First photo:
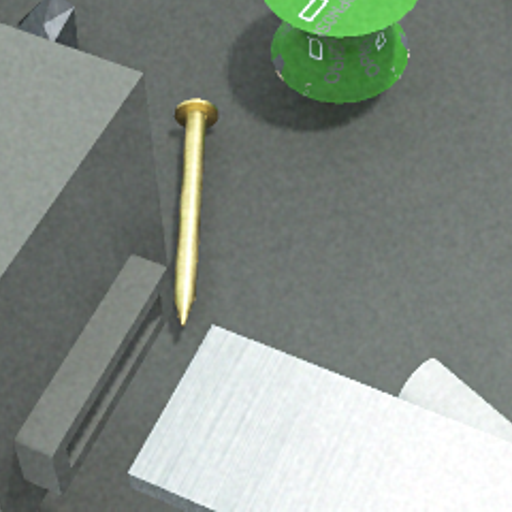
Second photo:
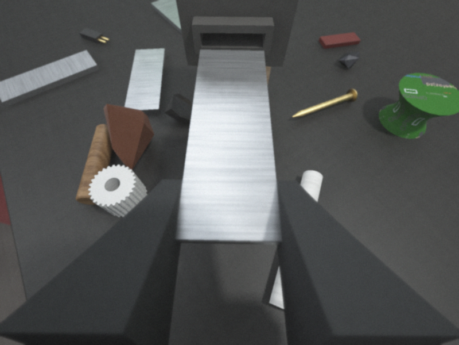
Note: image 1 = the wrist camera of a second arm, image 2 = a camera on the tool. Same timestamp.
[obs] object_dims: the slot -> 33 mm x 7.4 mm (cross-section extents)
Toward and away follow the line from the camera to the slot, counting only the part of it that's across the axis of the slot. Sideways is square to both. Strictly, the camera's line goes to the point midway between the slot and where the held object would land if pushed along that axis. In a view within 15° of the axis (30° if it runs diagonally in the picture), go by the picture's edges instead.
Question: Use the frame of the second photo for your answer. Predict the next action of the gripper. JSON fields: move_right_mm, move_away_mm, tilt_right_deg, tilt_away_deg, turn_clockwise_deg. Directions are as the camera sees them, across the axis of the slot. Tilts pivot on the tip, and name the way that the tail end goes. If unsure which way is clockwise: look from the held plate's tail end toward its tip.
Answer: {"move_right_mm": 0.3, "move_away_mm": -0.4, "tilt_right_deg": 0, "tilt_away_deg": 0, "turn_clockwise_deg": 0}
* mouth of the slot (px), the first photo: x=117, y=377
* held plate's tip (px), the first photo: x=172, y=402
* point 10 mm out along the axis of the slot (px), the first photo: x=166, y=397
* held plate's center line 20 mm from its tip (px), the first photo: x=273, y=445
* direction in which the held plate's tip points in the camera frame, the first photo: [-0.93, -0.28, 0.25]
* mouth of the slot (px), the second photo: x=232, y=40
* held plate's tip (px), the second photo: x=232, y=55
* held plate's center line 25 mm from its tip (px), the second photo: x=231, y=90
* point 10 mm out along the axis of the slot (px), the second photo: x=232, y=52
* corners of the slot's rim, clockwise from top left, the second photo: x=199, y=32, x=265, y=33, x=263, y=48, x=201, y=47
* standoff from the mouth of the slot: 11.3 mm
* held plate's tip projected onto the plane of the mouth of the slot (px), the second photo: x=232, y=41
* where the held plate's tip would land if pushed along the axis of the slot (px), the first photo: x=116, y=380
